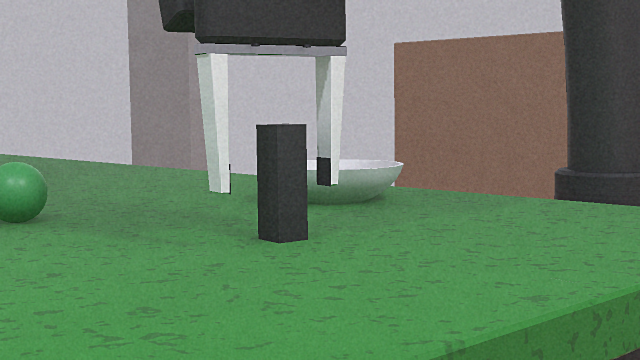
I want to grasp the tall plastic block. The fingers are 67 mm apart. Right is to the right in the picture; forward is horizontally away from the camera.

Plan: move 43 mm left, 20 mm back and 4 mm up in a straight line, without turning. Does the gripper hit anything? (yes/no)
yes
